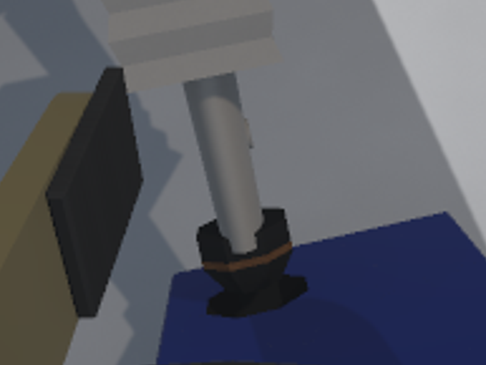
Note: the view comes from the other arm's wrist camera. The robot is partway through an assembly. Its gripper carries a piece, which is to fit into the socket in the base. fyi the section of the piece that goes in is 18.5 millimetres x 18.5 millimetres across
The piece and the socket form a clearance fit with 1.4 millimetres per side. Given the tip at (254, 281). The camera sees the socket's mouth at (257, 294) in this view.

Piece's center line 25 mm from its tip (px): (229, 168)
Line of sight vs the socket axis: 70°
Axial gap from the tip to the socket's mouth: 3.0 mm
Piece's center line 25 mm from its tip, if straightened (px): (229, 168)
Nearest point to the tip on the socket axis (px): (254, 281)
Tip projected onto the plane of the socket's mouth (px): (257, 294)
